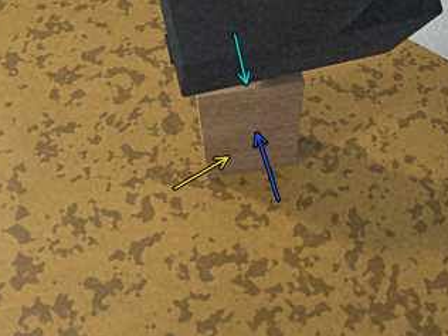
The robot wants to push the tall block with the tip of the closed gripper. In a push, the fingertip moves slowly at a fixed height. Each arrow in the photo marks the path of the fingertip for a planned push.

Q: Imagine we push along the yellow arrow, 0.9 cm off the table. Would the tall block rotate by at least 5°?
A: No
